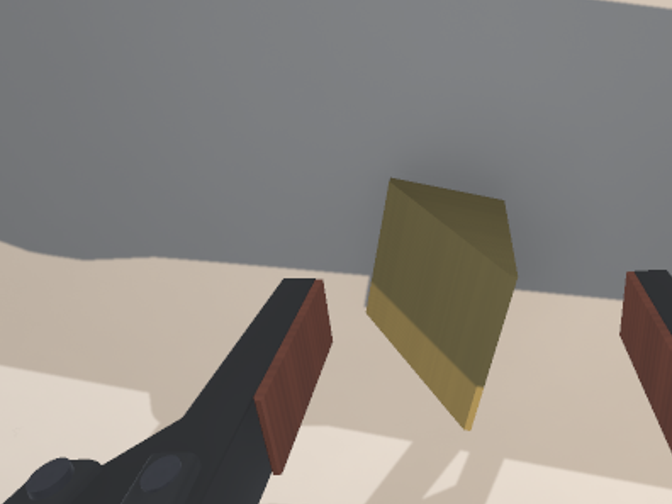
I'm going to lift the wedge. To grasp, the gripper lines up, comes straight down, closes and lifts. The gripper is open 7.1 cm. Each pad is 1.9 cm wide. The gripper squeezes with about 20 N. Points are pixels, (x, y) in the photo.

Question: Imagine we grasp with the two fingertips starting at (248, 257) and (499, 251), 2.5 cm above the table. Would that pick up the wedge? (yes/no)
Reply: no
